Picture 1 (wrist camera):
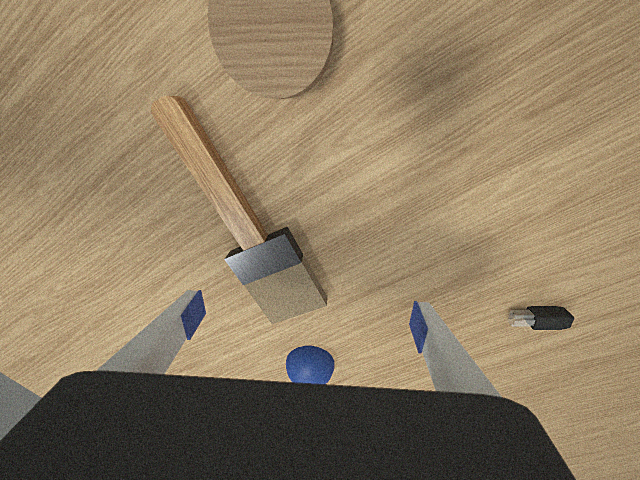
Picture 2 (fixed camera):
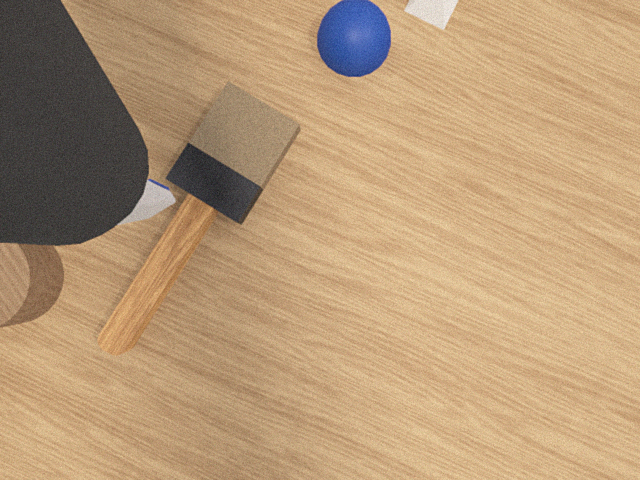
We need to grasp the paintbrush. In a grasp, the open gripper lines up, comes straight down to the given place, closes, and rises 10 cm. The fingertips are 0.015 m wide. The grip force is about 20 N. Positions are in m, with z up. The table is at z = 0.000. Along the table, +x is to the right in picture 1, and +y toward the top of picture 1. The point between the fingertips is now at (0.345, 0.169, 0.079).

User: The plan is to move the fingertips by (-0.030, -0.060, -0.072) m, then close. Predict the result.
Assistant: It's held firmly, and lifts cleanly.

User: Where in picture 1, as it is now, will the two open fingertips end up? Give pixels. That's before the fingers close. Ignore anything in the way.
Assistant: (219, 300) and (342, 307)

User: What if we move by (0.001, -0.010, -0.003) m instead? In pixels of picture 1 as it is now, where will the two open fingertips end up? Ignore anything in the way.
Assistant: (212, 312) and (408, 323)

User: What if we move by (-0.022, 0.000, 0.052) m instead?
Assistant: (75, 401) and (383, 421)

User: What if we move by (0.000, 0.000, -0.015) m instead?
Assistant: (215, 284) and (404, 293)

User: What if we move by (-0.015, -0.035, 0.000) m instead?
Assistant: (190, 350) and (374, 360)

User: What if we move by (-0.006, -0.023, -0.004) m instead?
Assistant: (205, 329) and (392, 340)

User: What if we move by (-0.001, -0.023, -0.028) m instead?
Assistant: (228, 302) and (393, 310)

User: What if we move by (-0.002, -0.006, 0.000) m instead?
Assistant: (202, 311) and (405, 321)

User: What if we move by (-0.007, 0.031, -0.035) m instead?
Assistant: (207, 216) and (391, 224)
